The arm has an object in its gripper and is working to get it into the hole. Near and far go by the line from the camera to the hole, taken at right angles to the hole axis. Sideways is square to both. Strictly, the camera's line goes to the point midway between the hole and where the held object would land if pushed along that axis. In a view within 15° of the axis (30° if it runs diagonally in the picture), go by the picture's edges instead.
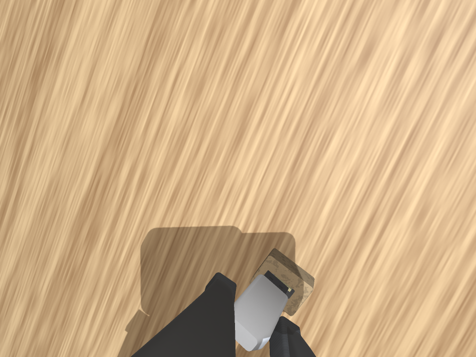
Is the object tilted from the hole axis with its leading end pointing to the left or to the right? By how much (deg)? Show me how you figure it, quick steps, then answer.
Leading end at (275, 282)
50 mm back along its center line: (243, 330)
If it were straight, that would be at (251, 336)
The difference has a component of 9.2 px to the left
At about 3.25 px/mm, that's 9.2 / 3.25 = 2.8 mm
Its tail end leans asin(2.8 / 50) = 3° that way, so its leading end points to the right
So: right, 3 degrees
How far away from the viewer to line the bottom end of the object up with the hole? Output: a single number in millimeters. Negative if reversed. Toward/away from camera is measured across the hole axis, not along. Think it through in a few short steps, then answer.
Leading end at (275, 282), hole at (280, 286)
Gap along the axis ≈ 0.5 mm
Pushed straight in, it lands at (275, 282)
Its miss has a component of 1.6 px toward the viewer
Scale that way ≈ 2.13 px/mm
Offset = 1.6 / 2.13 = 0.8 mm
So: +0.8
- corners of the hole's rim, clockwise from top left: (272, 273), (295, 290), (288, 299), (265, 281)
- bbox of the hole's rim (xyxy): [265, 273, 295, 299]
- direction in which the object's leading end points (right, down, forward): [0.30, -0.03, 0.95]
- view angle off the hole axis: 21 degrees
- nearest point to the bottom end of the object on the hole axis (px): (280, 286)
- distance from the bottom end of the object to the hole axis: 2.7 mm
